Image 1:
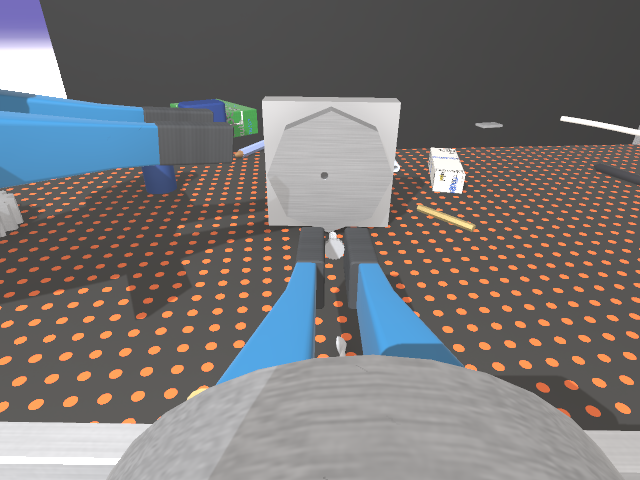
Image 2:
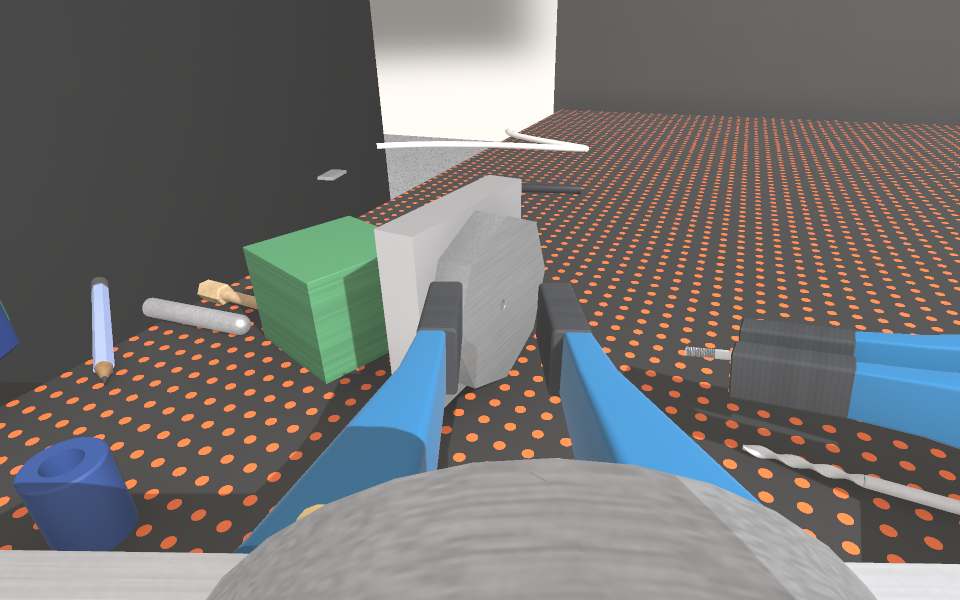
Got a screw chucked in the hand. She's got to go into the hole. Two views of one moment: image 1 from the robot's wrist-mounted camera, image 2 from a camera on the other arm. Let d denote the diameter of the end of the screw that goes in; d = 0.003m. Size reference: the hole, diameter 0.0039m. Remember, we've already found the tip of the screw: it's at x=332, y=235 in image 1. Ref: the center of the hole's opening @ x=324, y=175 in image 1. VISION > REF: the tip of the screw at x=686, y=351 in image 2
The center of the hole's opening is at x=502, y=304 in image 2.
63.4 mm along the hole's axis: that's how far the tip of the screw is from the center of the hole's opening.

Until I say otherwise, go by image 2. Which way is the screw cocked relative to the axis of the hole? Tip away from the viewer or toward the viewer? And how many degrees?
away, 5 degrees

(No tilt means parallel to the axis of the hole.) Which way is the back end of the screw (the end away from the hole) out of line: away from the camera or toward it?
Toward it

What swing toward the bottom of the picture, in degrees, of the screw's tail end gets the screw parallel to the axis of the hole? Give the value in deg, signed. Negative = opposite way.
9

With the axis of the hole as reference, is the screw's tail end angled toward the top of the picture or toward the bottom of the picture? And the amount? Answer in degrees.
up, 9 degrees

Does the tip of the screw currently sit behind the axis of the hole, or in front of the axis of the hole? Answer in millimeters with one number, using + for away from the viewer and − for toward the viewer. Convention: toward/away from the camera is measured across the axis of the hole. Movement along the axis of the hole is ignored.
3.4
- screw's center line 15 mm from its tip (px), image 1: x=334, y=248
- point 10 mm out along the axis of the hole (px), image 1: x=324, y=182
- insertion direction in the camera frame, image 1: [0.01, -0.48, 0.88]
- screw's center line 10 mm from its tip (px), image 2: x=720, y=354
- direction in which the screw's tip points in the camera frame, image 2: [-0.84, -0.05, 0.54]
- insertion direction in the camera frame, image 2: [-0.86, -0.22, 0.46]
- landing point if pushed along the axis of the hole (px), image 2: x=506, y=305
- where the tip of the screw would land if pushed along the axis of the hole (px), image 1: x=330, y=178
